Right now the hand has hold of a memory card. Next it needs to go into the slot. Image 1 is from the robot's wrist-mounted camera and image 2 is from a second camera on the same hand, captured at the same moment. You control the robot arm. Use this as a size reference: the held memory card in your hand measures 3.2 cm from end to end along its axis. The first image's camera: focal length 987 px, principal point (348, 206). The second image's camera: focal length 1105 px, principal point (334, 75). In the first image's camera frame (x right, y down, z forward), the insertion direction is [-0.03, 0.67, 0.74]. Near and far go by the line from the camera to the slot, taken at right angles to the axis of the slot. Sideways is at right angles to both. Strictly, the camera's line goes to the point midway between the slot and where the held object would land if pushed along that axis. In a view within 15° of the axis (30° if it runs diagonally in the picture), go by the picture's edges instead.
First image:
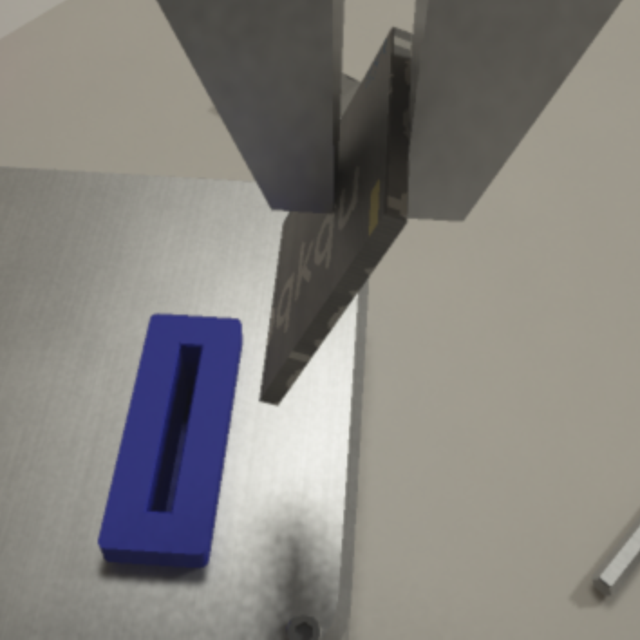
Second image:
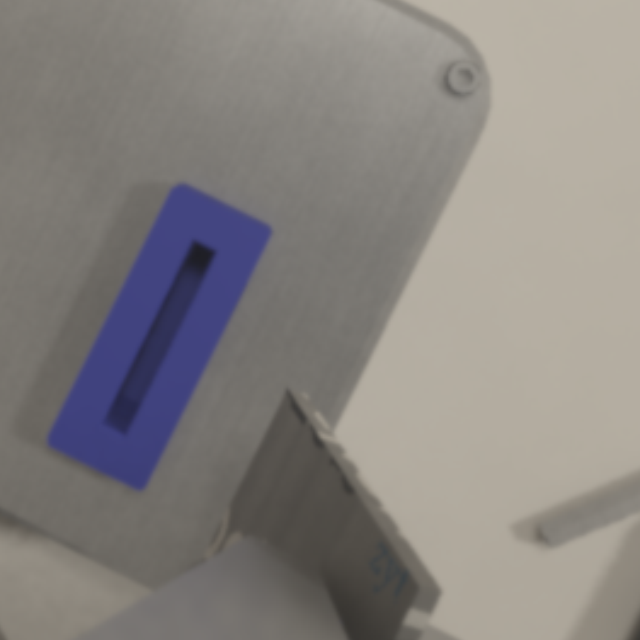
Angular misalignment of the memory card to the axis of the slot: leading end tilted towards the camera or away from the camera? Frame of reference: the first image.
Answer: away
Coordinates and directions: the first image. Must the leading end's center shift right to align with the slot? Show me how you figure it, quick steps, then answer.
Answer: Leading end at (279, 309), slot at (175, 422)
Gap along the axis ≈ 30.4 mm
Pushed straight in, it lands at (285, 444)
Its miss has a component of 106.7 px right
Scale that way ≈ 7.56 px/mm
Offset = 106.7 / 7.56 = 14.1 mm
Answer: no
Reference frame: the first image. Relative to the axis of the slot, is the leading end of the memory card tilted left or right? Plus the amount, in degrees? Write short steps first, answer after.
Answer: Leading end at (279, 309)
30 mm back along its center line: (390, 129)
If it were straight, that would be at (270, 106)
The difference has a component of 115.8 px right
At about 11.26 px/mm, that's 115.8 / 11.26 = 10.3 mm
Its tail end leans asin(10.3 / 30) = 20° that way, so its leading end points left
Answer: 20° left
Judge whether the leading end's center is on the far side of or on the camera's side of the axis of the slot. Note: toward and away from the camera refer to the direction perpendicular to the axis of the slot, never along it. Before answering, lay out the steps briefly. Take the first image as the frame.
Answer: The first image: leading end at (279, 309), slot at (175, 422)
The second image: leading end at (239, 505), slot at (158, 338)
Let g be the gap along the axis, d the offset away from the first image's camera, and s the offset to the right in the first image
s ≈ 14.1 mm
In the first image it looks 9.2 mm out along the axis: 0.51 g + 0.86 d - 0.09 s = 9.2
In the second image it looks 8.2 mm out along the axis: 0.27 g - 0.89 d - 0.37 s = 8.2
Solving: g = 30.4 mm, d = -5.9 mm
Answer: camera's side
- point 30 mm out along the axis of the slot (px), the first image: (147, 287)
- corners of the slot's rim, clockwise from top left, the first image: (180, 344), (201, 345), (170, 512), (145, 510)
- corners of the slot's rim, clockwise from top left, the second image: (192, 240), (215, 251), (123, 436), (100, 424)
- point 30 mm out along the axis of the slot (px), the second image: (107, 412)
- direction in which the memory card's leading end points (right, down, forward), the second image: [-0.32, -0.15, 0.94]
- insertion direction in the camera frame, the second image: [0.00, 0.01, 1.00]
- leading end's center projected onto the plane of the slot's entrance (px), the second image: (261, 409)
